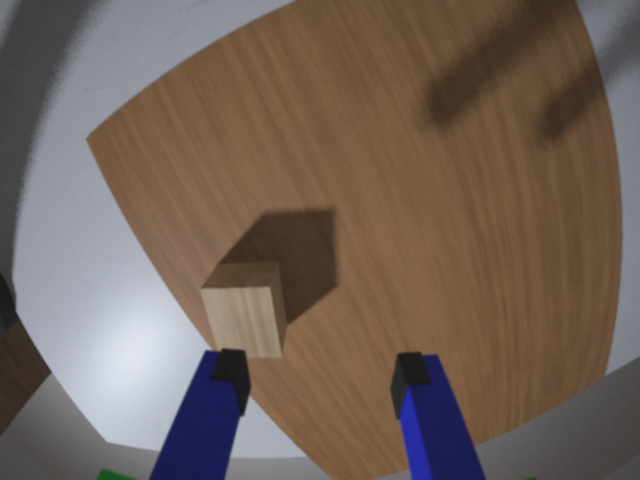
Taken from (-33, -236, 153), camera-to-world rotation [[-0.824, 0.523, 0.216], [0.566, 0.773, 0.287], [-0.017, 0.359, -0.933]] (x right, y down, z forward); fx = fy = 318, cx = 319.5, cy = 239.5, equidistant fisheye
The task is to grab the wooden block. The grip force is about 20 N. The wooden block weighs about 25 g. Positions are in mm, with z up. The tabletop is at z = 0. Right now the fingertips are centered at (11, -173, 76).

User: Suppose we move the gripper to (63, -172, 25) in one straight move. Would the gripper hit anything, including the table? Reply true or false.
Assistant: false

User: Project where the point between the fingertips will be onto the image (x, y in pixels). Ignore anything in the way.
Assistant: (242, 341)

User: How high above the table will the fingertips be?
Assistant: 25 mm

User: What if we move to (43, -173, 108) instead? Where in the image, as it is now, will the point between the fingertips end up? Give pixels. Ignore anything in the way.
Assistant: (234, 475)

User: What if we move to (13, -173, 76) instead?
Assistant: (316, 374)
